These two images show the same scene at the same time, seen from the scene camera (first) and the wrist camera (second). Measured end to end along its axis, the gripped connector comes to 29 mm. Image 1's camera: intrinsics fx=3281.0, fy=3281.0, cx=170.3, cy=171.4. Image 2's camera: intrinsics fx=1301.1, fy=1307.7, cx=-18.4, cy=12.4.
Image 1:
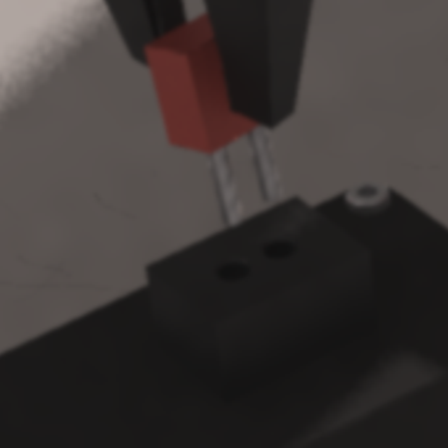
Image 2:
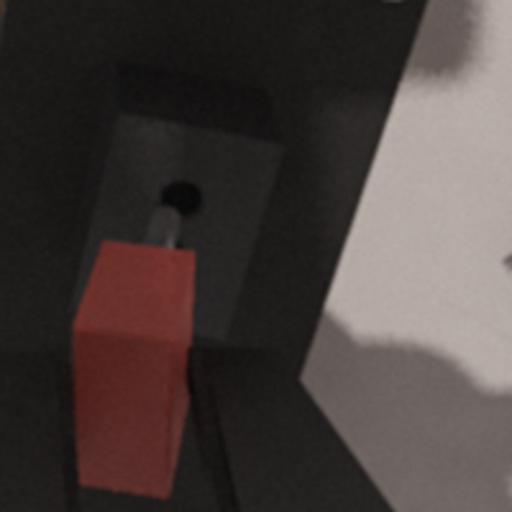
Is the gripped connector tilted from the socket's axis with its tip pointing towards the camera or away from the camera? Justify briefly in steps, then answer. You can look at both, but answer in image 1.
If it were straight, the gripped connector would be seen about 56° from end-on
It's seen about 66° from end-on
Its tail end leans 66 - 56 = 10° away from the camera, so its tip points towards the camera
So: towards

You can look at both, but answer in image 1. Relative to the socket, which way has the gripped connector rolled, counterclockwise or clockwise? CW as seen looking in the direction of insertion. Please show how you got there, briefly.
Across its tip, its midline runs from (226, 224) to (279, 192)
Matched to the socket, that would run from (221, 223) to (284, 193)
So it's rolled about 12° counterclockwise
So: counterclockwise

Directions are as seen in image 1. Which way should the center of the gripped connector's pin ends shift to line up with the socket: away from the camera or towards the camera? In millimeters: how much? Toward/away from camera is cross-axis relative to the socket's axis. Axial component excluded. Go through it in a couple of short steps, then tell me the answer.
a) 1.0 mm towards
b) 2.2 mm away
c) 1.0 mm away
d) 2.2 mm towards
Image 1: tip at (252, 208), socket at (256, 258)
Image 2: tip at (165, 251), socket at (173, 230)
Let g be the gap along the axis, d the offset away from image 1's camera, and s the offset to the right in image 1
s ≈ 0.4 mm
In image 1 it looks 7.2 mm out along the axis: 0.82 g + 0.58 d = 7.2
In image 2 it looks 2.2 mm out along the axis: 0.53 g - 0.64 d - 0.56 s = 2.2
Solving: g = 7.2 mm, d = 2.2 mm
So: d

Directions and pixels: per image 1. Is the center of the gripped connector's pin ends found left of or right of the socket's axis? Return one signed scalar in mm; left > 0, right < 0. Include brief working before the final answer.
Tip at (252, 208), socket at (256, 258)
Gap along the axis ≈ 7.2 mm
Pushed straight in, it lands at (258, 249)
Its miss has a component of 2.6 px right
Scale that way ≈ 6.85 px/mm
Offset = 2.6 / 6.85 = 0.4 mm
So: -0.4

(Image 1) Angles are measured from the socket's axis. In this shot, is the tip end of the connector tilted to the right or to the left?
It's tilted to the right.

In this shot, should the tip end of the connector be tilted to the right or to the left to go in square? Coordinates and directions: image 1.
It should be tilted to the left.

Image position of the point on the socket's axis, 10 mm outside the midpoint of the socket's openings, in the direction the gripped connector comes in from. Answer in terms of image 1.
(249, 201)

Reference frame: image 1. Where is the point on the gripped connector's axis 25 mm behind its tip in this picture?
(214, 52)

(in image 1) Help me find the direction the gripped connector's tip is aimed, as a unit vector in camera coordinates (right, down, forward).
[0.23, 0.89, 0.40]

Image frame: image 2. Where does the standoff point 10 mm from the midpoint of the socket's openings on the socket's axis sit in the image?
(179, 279)

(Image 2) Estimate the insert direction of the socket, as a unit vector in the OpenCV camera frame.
[0.07, -0.38, 0.92]

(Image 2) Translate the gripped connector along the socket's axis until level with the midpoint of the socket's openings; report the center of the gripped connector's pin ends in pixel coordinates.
(161, 217)
